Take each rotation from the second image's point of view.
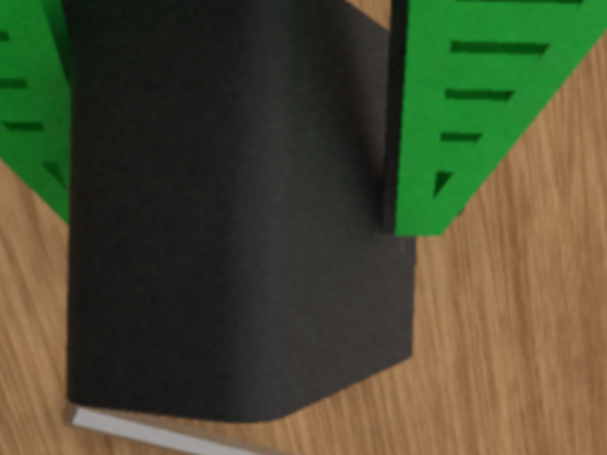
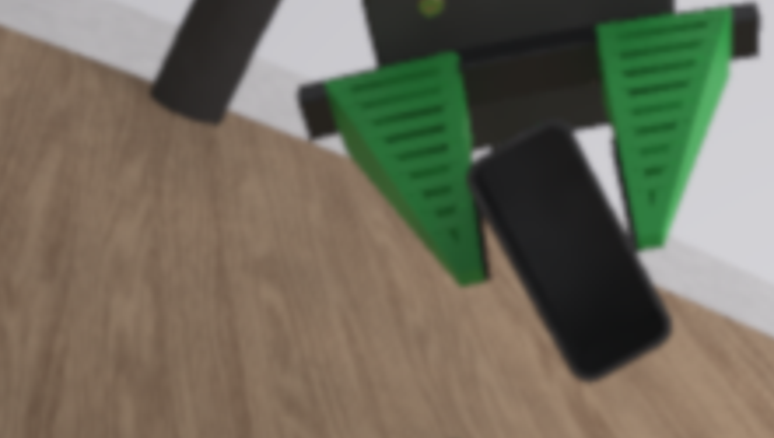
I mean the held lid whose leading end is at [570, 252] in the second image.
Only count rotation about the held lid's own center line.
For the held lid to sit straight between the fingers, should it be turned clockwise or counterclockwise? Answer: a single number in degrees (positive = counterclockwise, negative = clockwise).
-18.5
